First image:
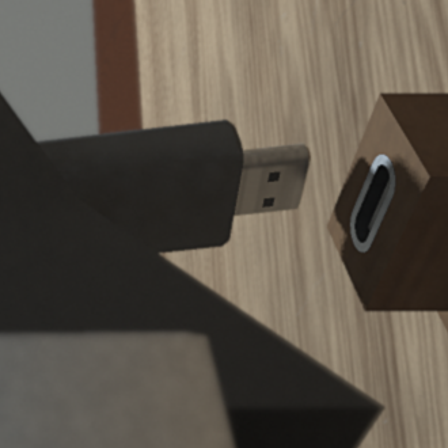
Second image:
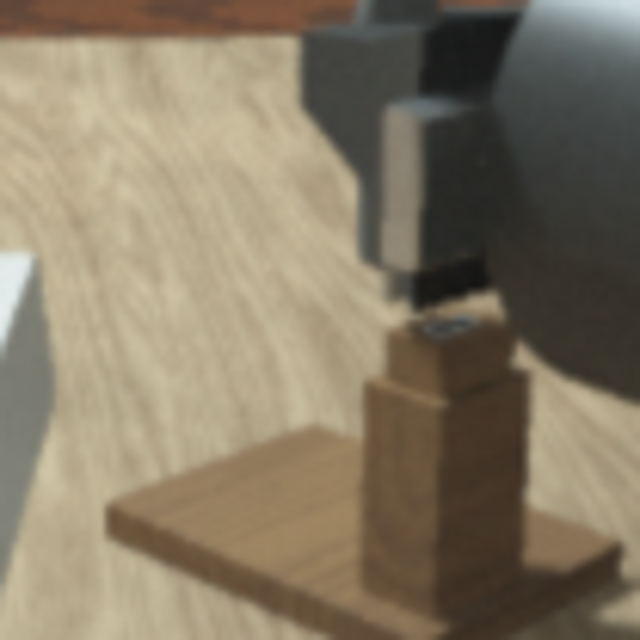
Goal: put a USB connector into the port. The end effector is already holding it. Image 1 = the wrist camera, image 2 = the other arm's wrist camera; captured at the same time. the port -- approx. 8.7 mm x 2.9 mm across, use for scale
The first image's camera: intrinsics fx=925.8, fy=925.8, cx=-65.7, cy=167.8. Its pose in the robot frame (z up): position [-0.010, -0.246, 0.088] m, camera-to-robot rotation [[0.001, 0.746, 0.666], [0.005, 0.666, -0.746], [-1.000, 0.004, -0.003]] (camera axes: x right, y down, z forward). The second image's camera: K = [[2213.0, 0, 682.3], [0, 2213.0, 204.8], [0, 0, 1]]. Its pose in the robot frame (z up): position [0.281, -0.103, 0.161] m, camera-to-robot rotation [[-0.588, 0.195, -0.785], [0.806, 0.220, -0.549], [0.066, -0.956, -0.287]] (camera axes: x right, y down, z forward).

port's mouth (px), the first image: (372, 204)
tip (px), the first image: (301, 176)
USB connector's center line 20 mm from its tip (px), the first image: (96, 199)
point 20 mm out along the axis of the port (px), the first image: (150, 205)
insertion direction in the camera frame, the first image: [1.00, 0.00, 0.00]
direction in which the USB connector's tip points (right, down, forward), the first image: [0.99, -0.11, -0.05]
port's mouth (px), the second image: (451, 325)
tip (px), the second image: (404, 295)
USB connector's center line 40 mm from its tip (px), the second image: (398, 38)
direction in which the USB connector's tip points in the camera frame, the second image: [-0.03, 0.92, 0.39]
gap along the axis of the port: 3.5 mm
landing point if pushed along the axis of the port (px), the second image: (404, 317)
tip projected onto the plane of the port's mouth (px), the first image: (337, 176)

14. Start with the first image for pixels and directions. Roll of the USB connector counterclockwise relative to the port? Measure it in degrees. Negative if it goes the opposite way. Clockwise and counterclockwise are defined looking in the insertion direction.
-4

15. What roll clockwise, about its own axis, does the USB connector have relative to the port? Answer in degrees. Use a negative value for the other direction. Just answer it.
+4

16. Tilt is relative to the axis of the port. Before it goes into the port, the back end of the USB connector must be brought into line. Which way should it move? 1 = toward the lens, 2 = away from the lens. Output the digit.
1

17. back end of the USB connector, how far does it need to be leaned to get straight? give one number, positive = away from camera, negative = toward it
-3°

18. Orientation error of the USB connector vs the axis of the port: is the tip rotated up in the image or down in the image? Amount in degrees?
up, 6°

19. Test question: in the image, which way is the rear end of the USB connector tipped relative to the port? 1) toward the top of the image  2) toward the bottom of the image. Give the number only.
2

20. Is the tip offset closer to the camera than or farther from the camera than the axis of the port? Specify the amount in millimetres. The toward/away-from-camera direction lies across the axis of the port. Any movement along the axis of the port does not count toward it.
farther, 7.0 mm

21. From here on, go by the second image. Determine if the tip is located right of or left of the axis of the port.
left

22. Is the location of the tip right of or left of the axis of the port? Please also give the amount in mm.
left, 7.0 mm

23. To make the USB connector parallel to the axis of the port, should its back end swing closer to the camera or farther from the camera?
farther

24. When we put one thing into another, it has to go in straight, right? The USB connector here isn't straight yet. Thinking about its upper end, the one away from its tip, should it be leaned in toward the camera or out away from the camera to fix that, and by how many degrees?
Out away from the camera, 6 degrees.
